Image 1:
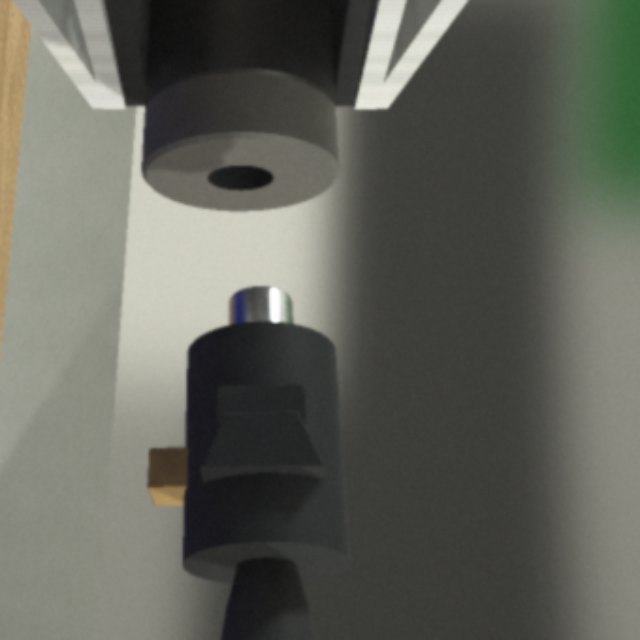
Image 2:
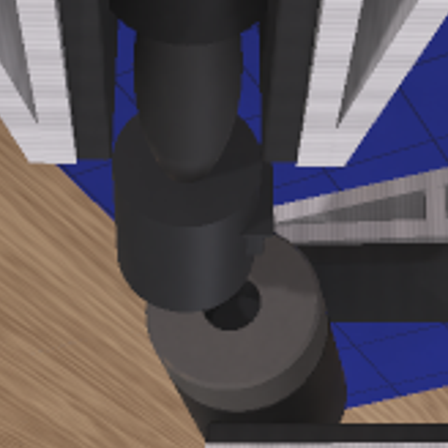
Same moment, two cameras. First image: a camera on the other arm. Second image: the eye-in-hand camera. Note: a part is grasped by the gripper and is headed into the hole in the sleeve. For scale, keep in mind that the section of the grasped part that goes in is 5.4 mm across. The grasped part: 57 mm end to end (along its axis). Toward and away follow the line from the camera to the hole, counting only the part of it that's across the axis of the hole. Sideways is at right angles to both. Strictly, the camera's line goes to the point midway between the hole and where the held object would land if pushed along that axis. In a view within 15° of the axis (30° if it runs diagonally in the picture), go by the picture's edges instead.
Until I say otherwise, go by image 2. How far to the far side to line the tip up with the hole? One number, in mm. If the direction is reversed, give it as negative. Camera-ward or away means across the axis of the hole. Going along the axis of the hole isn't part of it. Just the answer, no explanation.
0.5

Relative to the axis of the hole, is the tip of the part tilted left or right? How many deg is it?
left, 11 degrees

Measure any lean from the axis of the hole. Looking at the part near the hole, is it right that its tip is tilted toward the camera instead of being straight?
No

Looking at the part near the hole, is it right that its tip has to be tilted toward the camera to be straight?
Yes
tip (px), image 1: [260, 300]
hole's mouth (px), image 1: [240, 178]
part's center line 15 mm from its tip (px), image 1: [264, 489]
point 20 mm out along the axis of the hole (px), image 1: [241, 422]
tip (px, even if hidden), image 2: [185, 273]
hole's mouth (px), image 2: [231, 302]
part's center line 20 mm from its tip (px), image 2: [186, 160]
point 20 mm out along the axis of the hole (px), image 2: [190, 201]
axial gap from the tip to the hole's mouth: 10.0 mm
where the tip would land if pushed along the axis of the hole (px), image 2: [206, 319]
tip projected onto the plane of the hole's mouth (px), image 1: [258, 188]

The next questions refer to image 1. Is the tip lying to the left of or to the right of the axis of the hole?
right

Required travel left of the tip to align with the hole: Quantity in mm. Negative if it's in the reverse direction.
1.6
